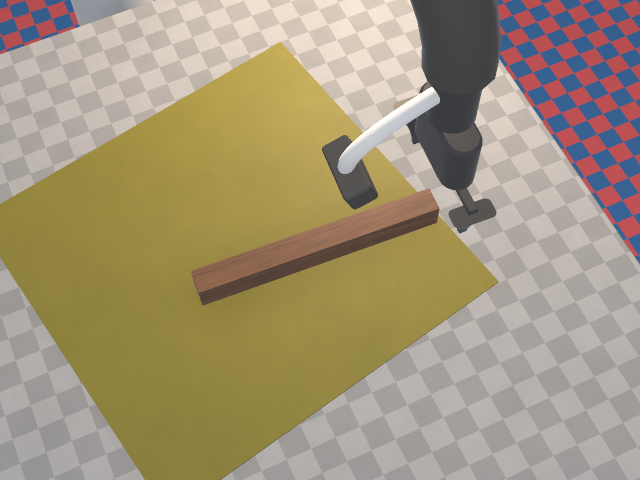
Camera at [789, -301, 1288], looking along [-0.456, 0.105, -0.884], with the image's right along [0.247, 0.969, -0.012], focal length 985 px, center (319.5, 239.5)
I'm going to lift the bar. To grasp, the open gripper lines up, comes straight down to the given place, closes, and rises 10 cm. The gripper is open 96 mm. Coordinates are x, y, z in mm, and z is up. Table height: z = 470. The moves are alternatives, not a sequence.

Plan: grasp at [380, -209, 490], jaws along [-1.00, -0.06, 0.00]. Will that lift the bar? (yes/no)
yes

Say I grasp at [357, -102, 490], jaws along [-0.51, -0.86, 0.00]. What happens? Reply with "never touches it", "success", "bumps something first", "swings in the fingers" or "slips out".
slips out

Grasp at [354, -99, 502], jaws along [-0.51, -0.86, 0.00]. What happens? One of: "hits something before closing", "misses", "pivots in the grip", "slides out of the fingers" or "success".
misses

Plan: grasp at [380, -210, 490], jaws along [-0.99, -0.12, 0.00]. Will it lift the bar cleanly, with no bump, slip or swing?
Yes

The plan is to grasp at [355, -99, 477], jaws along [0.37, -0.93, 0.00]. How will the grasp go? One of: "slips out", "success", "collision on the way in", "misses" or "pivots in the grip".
collision on the way in

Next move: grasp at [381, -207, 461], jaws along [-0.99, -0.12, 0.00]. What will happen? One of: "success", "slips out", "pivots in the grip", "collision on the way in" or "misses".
collision on the way in

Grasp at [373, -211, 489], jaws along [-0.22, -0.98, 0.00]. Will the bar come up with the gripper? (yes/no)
no

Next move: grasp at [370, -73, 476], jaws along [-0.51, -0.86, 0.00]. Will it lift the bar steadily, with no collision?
No
